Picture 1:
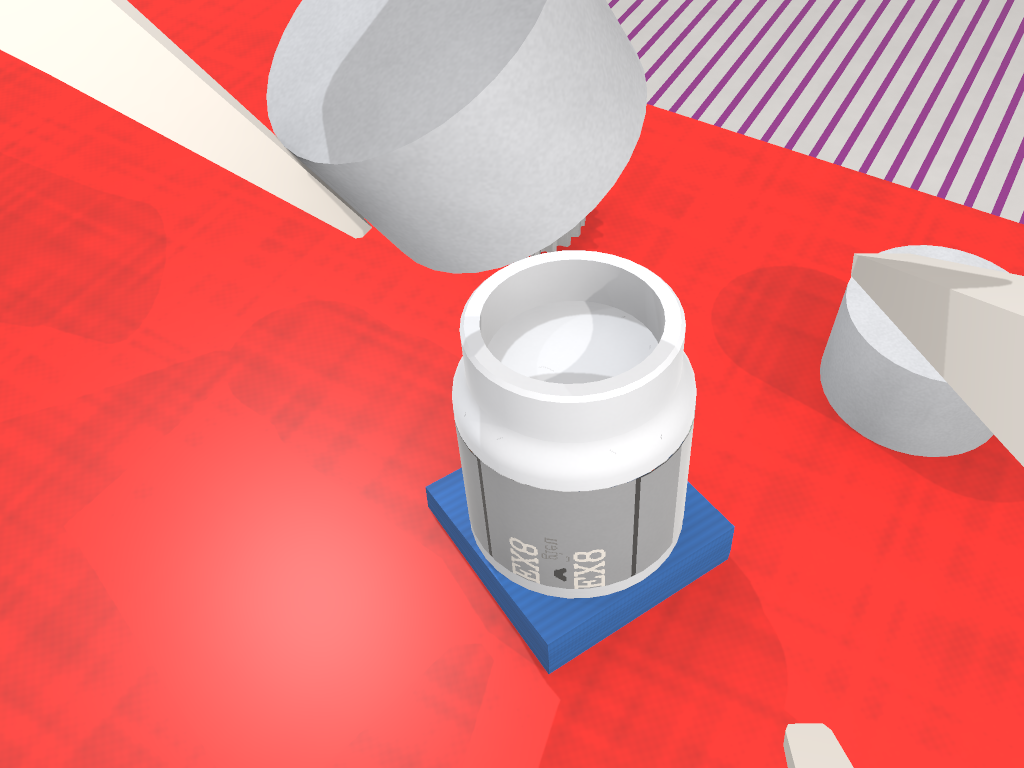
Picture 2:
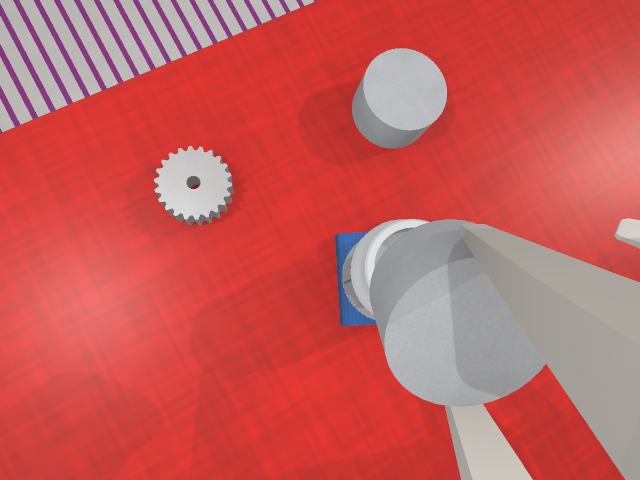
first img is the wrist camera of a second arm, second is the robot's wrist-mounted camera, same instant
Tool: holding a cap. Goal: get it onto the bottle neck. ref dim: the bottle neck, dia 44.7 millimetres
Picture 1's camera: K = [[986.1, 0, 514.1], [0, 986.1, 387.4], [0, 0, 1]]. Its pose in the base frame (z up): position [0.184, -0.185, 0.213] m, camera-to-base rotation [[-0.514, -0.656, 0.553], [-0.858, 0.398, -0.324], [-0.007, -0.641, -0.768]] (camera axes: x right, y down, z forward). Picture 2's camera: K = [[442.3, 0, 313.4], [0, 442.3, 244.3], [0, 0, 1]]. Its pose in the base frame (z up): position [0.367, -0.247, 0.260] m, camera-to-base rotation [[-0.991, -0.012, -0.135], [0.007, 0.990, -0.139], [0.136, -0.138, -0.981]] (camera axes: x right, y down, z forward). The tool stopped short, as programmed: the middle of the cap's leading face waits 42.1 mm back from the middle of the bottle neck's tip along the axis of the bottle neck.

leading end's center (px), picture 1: (506, 142)
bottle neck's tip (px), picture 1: (571, 317)
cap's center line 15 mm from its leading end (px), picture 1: (458, 83)
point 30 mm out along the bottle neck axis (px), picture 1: (569, 190)
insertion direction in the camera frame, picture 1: [0.06, 0.70, 0.72]
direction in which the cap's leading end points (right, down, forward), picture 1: [0.49, 0.41, 0.77]
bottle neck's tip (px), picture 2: (415, 268)
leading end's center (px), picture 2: (441, 287)
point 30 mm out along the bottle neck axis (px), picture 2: (436, 261)
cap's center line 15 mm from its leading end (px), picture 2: (455, 310)
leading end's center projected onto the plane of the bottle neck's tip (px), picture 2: (409, 291)
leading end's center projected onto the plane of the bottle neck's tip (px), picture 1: (520, 329)

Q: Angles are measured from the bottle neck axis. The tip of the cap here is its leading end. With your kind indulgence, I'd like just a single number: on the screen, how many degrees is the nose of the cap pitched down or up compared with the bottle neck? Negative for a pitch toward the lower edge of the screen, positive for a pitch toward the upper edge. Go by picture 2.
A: +29°

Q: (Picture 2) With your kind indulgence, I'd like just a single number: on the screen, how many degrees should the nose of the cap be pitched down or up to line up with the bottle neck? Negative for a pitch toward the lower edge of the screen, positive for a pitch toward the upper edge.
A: -29°

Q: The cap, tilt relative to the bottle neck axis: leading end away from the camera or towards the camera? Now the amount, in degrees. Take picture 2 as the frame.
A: 8° away

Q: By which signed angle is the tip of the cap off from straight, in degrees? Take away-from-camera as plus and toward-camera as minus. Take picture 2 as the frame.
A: +8°

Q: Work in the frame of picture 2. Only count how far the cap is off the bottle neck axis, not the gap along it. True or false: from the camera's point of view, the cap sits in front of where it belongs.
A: True

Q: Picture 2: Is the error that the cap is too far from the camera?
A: No
